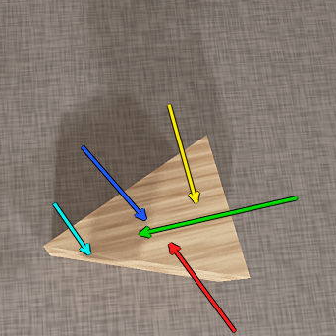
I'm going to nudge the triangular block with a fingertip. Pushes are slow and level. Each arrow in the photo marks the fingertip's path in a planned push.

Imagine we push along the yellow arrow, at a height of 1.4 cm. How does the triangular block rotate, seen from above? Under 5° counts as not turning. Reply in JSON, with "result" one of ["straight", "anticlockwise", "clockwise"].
{"result": "clockwise"}
